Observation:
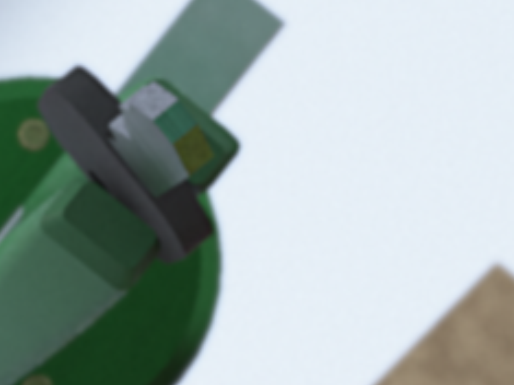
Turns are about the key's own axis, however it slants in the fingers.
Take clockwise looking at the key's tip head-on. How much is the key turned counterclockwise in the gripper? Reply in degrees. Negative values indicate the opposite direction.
-12
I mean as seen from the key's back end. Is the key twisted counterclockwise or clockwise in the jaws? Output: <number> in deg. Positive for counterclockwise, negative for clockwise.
+12
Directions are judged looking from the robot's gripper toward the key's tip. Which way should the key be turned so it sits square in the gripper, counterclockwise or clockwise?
clockwise
